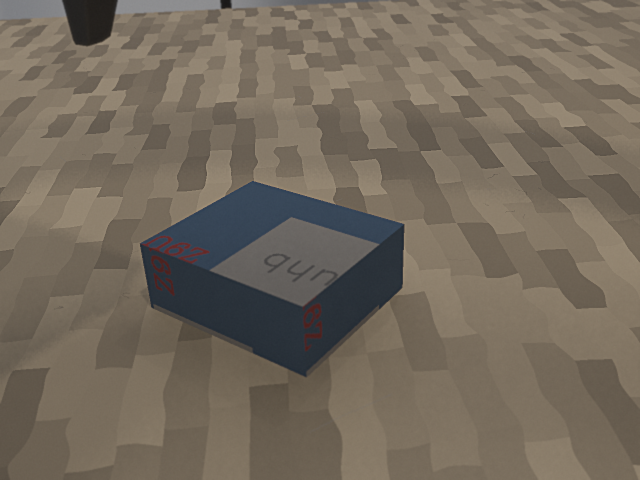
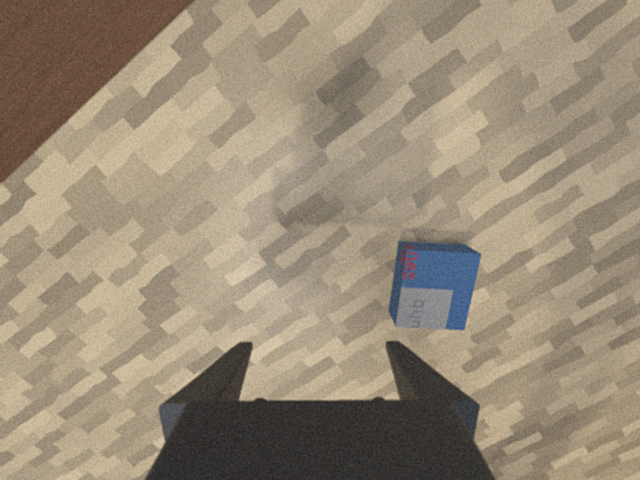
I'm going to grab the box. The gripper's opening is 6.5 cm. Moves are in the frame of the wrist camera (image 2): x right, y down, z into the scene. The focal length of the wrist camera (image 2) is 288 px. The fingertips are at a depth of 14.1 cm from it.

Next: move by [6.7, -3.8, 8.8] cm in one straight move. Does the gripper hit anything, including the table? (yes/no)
yes

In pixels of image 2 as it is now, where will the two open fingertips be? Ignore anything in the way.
[362, 257] and [444, 256]

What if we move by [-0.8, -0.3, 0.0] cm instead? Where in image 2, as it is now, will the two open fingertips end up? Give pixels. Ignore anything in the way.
[236, 338] and [369, 337]

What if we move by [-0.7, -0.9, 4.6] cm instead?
[259, 305] and [359, 304]
